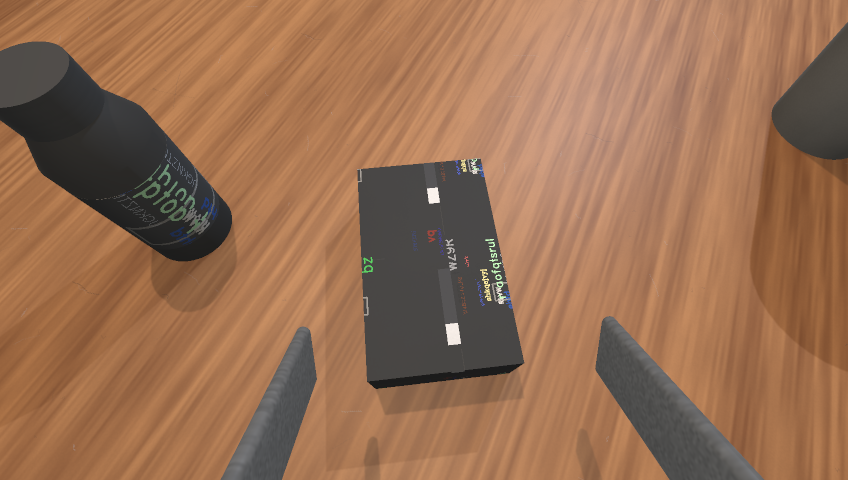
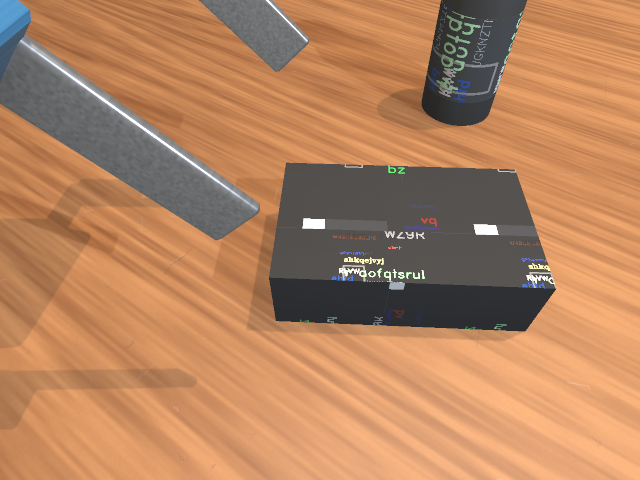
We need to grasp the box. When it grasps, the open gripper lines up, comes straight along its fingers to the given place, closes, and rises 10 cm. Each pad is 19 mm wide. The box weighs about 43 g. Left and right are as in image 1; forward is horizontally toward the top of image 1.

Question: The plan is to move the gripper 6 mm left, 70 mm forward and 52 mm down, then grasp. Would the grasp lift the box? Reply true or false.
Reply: true

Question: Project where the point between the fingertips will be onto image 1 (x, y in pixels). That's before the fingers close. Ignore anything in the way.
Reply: [429, 219]

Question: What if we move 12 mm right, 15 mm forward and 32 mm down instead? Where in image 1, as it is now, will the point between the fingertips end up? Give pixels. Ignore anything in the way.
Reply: [479, 323]

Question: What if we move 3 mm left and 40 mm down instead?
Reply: [439, 368]

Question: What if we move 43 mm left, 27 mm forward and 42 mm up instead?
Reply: [268, 182]

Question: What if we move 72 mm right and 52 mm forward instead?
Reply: [662, 193]
